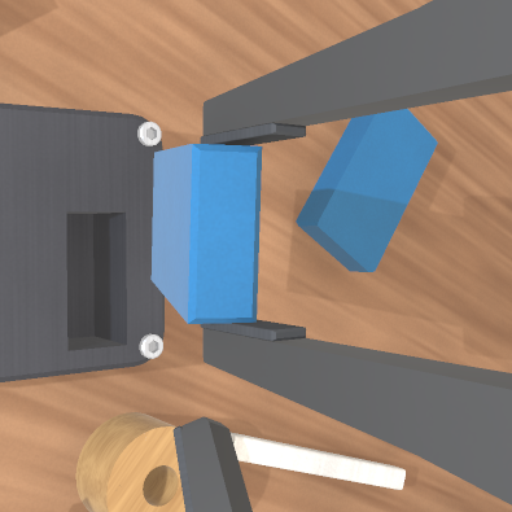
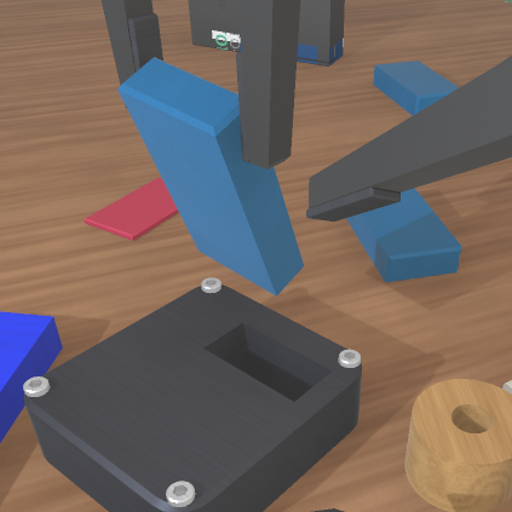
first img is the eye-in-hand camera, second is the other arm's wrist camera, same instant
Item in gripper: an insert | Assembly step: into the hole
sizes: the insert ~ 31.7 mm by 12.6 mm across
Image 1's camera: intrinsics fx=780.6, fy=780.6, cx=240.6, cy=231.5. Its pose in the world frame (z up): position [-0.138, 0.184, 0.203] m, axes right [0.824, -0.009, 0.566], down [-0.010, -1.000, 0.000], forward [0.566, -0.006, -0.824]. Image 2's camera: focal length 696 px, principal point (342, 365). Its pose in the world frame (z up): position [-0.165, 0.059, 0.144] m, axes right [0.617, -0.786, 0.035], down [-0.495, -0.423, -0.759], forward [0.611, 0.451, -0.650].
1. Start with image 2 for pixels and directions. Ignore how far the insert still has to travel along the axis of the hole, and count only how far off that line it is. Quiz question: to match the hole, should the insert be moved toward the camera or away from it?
Toward it
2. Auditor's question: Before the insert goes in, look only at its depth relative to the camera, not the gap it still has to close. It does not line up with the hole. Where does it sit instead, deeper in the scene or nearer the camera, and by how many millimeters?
Deeper in the scene, 20.1 mm
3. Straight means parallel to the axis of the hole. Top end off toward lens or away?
toward
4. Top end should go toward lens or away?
away
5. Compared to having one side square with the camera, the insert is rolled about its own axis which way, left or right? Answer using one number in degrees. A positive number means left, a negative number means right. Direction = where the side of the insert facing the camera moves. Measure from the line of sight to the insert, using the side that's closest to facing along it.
-31
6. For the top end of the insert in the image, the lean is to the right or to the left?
left
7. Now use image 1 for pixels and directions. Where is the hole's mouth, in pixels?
(97, 280)
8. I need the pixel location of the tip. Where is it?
(177, 216)
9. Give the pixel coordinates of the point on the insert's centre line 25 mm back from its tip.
(193, 222)
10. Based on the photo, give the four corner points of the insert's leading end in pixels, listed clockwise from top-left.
(158, 157), (198, 158), (195, 274), (155, 274)
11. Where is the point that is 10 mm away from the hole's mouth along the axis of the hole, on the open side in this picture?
(113, 282)
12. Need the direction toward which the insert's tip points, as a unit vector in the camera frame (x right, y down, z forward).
[-0.22, -0.07, 0.97]
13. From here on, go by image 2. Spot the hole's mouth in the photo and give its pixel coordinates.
(267, 359)
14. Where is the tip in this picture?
(251, 260)
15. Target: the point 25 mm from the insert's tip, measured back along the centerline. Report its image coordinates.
(227, 202)
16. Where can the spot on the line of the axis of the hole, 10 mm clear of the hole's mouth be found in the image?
(265, 332)
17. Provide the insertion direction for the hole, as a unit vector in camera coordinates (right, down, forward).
[-0.03, 0.76, 0.65]
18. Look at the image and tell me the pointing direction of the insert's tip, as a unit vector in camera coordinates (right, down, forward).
[0.14, 0.49, 0.86]
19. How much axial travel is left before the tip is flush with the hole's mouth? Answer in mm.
21.7 mm
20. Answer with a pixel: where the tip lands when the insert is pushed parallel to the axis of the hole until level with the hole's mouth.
(254, 319)
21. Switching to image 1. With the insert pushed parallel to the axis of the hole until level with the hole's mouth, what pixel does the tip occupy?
(137, 218)
